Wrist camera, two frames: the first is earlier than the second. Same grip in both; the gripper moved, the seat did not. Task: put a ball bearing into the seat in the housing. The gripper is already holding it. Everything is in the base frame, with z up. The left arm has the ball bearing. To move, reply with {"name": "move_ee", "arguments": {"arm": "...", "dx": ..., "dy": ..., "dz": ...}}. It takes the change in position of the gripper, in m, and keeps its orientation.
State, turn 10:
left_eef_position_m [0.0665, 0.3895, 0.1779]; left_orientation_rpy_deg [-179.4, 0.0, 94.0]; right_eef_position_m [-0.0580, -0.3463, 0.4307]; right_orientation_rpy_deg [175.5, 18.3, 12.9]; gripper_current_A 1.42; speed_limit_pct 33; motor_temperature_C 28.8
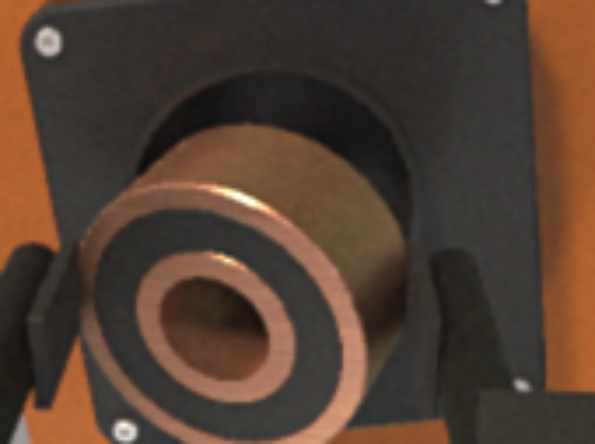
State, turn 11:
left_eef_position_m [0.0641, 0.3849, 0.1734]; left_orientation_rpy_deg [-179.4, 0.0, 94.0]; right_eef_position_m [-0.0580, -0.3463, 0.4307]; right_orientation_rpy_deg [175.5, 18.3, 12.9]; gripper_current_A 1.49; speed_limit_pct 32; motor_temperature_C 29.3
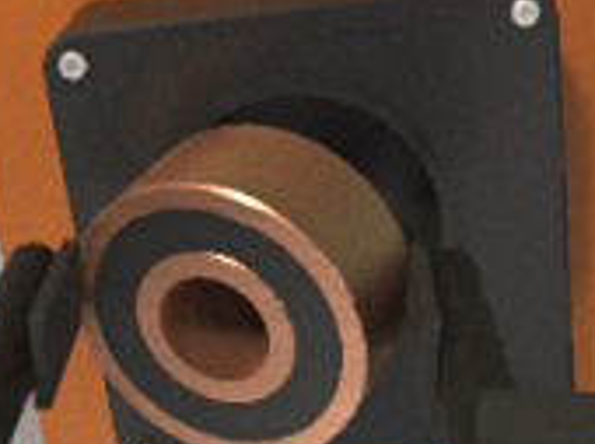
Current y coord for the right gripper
-0.3463
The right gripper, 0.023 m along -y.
{"name": "move_ee", "arguments": {"arm": "right", "dx": 0.0000, "dy": -0.0230, "dz": 0.0000}}
